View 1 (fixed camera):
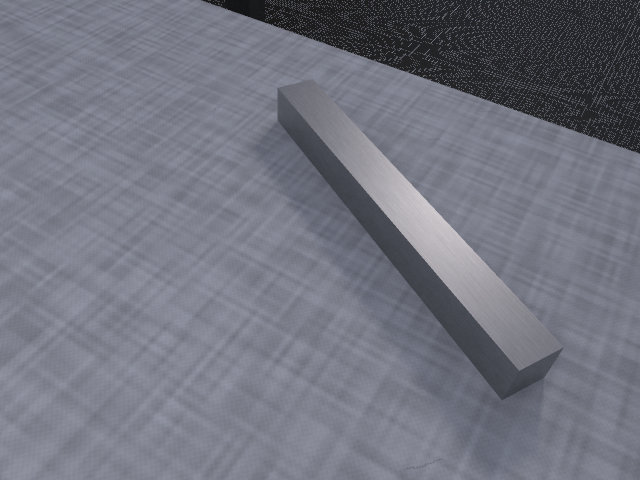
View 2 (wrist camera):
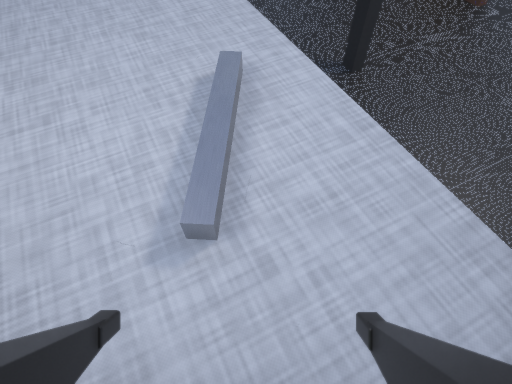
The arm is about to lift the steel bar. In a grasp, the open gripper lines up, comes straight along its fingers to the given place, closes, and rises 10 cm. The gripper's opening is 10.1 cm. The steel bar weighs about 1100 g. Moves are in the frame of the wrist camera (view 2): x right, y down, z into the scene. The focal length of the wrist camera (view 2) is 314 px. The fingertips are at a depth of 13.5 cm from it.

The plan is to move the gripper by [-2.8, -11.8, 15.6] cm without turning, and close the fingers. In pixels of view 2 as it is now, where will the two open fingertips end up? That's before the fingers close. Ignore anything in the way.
[162, 124] and [271, 124]

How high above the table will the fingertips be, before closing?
2.2 cm

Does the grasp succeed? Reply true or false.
true
